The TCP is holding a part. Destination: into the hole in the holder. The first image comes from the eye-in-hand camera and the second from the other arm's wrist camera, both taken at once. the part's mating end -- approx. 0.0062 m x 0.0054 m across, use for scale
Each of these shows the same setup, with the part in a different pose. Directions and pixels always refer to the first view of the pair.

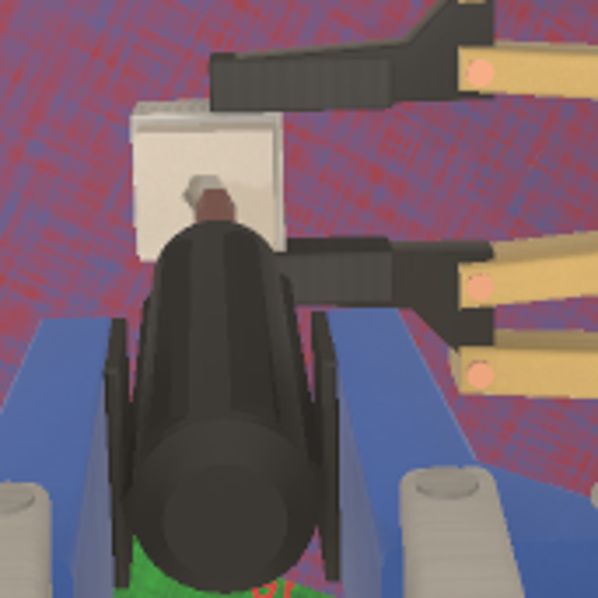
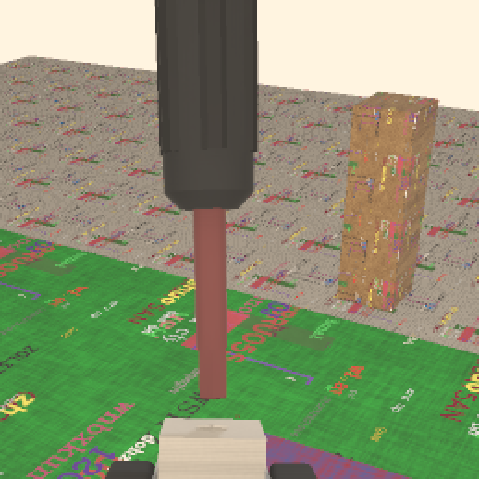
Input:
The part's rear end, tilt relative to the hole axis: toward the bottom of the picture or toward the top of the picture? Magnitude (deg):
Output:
2.2 deg down
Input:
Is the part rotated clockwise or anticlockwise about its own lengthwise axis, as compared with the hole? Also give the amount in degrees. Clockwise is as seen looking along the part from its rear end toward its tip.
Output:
0.0 deg
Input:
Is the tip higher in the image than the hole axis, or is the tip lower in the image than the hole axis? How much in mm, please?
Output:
0.0 mm
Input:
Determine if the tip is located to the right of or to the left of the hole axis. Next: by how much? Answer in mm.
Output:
1.8 mm right
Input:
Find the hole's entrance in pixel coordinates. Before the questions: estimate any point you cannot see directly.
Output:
[205, 195]
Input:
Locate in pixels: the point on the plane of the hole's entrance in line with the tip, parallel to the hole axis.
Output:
[216, 195]
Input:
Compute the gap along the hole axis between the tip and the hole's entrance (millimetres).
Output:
6.6

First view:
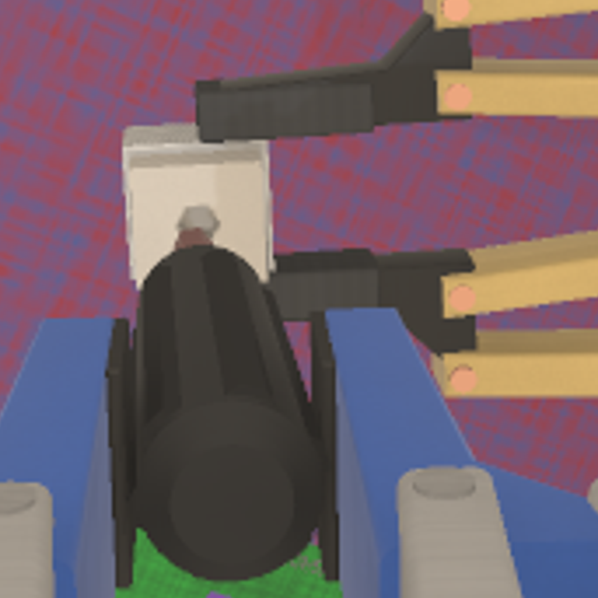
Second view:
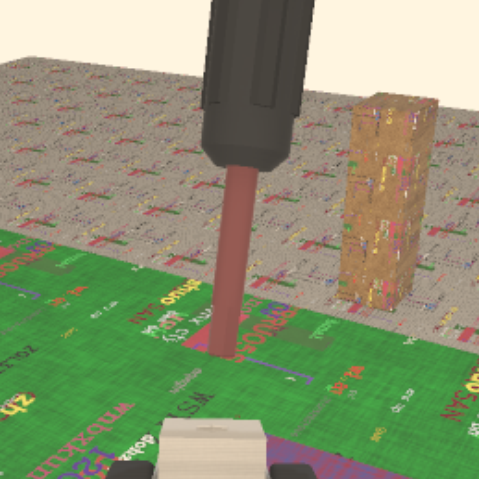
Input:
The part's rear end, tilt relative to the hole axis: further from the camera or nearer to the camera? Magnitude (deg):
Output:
5.5 deg nearer
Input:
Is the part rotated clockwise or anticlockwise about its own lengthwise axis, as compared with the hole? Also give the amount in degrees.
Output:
5.7 deg anticlockwise
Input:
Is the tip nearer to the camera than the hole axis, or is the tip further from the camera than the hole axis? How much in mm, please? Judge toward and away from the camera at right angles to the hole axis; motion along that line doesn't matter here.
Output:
1.3 mm nearer
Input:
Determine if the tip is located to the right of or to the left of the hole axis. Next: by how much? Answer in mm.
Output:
0.9 mm left
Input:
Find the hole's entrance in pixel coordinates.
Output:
[198, 225]
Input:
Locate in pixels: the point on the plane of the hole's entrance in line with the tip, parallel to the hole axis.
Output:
[193, 217]
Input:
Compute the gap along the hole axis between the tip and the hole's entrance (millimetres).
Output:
14.7

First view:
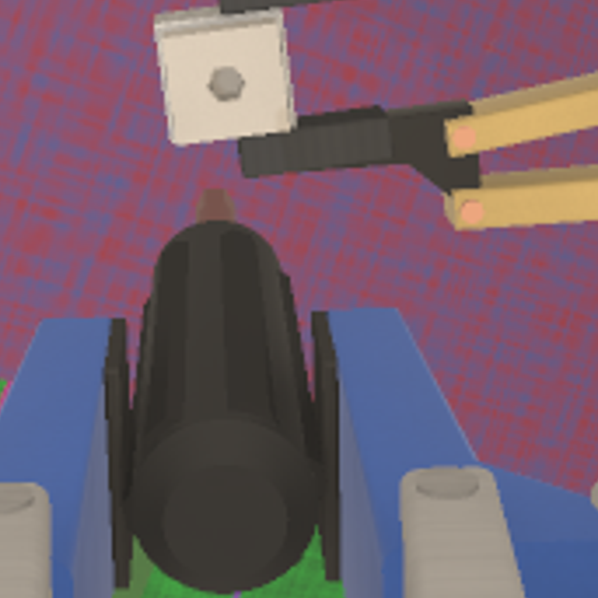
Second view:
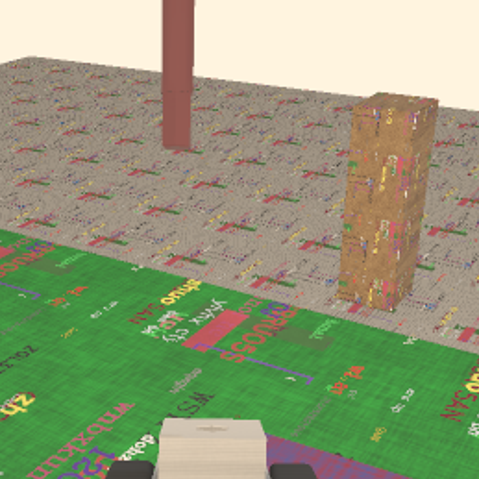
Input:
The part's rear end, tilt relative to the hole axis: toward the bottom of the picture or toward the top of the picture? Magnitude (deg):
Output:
0.0 deg
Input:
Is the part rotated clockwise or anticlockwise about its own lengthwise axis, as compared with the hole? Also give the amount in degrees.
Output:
3.2 deg clockwise
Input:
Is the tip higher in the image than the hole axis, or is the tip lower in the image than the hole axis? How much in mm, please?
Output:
8.5 mm lower
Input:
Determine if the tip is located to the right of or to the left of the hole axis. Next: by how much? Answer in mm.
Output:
2.6 mm left
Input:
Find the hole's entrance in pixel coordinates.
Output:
[226, 84]
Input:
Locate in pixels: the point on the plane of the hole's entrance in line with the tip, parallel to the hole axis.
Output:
[212, 129]
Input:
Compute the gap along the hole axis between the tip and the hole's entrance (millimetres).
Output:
54.8

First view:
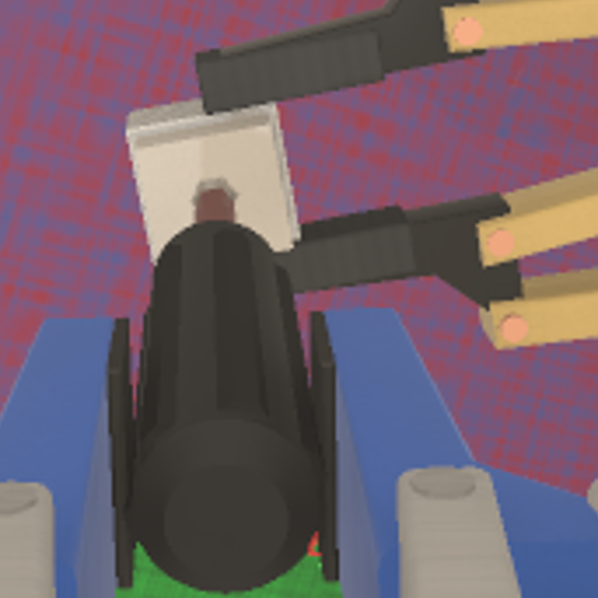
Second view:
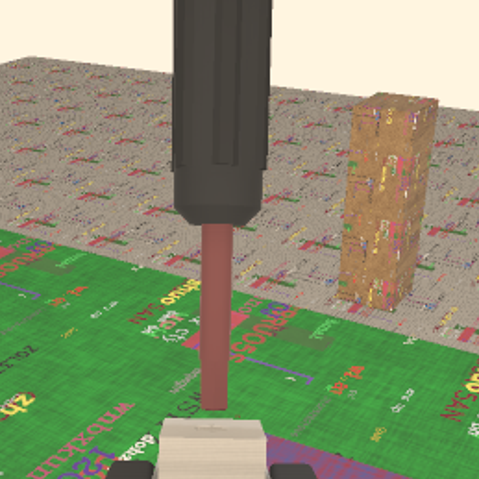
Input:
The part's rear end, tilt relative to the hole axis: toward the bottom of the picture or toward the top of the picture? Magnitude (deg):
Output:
0.0 deg
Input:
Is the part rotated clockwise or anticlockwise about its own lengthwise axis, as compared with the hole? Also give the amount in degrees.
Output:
0.0 deg
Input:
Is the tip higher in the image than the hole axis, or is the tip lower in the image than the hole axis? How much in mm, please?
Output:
0.1 mm higher
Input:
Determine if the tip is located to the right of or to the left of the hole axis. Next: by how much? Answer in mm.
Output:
0.0 mm
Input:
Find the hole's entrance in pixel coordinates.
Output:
[214, 199]
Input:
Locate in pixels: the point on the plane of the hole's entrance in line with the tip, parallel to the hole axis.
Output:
[214, 198]
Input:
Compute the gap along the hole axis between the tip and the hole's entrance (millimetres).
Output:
3.9

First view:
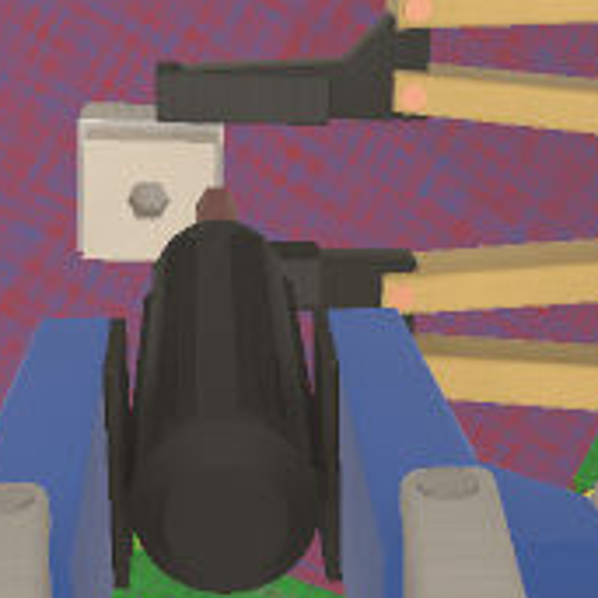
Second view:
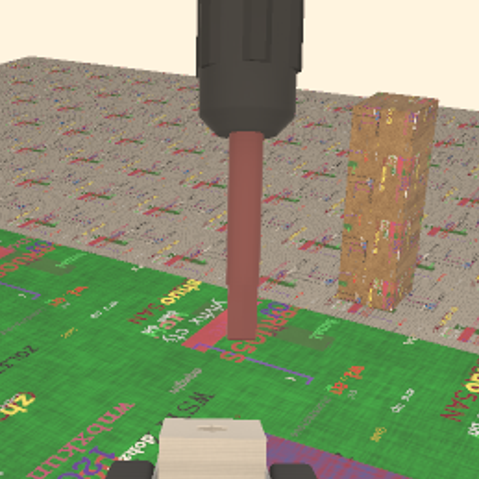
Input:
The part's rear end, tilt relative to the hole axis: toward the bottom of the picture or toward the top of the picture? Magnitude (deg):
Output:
0.1 deg down
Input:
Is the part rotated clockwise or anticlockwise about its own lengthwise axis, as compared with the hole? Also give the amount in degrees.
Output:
0.5 deg clockwise
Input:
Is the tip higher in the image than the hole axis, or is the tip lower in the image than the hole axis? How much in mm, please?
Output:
4.6 mm higher
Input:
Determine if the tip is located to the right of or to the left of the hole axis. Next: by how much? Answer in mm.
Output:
11.1 mm right
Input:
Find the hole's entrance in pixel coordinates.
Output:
[148, 201]
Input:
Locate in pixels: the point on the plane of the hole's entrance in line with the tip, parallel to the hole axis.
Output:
[215, 174]
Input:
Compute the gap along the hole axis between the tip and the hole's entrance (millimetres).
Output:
18.8
